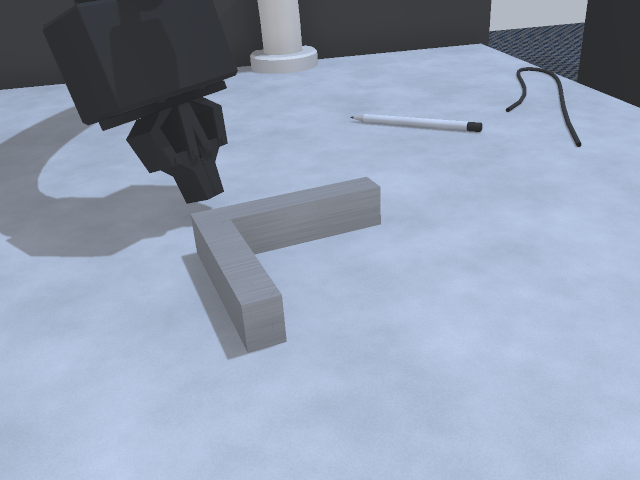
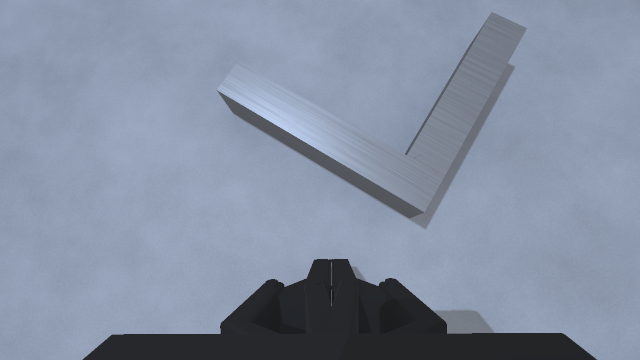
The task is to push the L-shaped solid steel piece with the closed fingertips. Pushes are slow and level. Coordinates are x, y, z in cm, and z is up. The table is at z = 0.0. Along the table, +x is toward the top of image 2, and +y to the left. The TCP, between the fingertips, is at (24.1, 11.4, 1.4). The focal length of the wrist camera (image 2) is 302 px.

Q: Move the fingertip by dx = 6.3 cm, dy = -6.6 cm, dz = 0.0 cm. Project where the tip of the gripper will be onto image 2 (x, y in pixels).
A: (462, 150)

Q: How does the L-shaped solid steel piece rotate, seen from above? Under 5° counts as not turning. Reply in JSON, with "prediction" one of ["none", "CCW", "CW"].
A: {"prediction": "CCW"}
